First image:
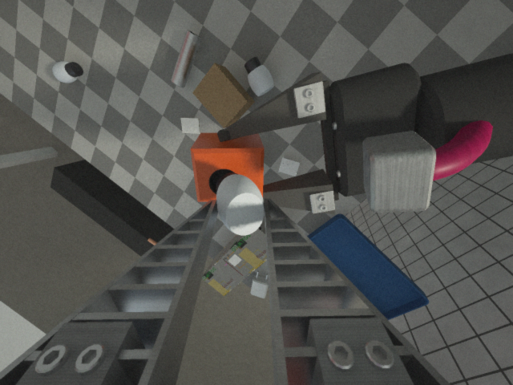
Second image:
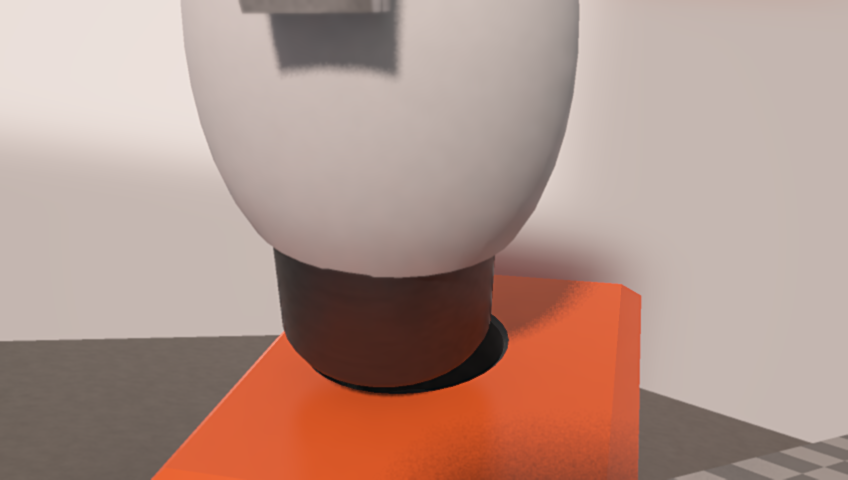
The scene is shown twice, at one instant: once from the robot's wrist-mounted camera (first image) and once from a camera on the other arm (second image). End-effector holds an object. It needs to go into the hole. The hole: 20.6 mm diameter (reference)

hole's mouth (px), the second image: (406, 338)
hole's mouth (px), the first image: (224, 183)
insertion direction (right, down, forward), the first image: [-0.08, -0.47, 0.88]
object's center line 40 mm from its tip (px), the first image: (244, 213)
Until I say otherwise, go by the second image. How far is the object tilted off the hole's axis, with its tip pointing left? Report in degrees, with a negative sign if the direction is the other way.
+1.4
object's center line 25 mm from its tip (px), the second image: (380, 79)
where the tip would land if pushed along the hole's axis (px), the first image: (231, 183)
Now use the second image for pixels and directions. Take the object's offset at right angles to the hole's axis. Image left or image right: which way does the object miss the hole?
Image left
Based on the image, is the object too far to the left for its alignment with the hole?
Yes
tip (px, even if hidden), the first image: (230, 186)
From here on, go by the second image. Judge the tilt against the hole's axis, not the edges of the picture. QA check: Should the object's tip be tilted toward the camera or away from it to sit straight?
The tip should be tilted 13.1° toward the camera.
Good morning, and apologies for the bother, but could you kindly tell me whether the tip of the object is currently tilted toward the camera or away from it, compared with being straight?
Away
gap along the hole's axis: 0.005 m
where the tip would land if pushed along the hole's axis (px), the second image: (389, 359)
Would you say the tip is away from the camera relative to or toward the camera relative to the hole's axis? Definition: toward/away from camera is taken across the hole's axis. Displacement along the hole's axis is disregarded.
toward
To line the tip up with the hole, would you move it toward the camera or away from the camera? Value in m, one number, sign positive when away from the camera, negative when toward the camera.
+0.004
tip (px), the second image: (387, 317)
